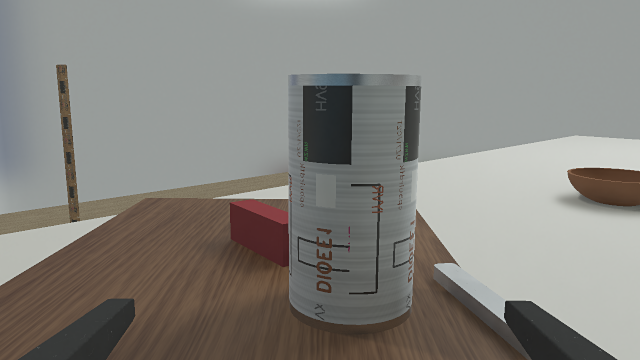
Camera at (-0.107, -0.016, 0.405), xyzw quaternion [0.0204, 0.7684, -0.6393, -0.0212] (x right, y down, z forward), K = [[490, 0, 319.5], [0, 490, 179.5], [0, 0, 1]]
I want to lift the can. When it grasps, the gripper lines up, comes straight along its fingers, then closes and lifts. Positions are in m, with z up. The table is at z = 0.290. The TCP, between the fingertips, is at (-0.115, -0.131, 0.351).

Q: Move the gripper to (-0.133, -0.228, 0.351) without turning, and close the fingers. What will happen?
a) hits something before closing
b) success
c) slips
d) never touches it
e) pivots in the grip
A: d
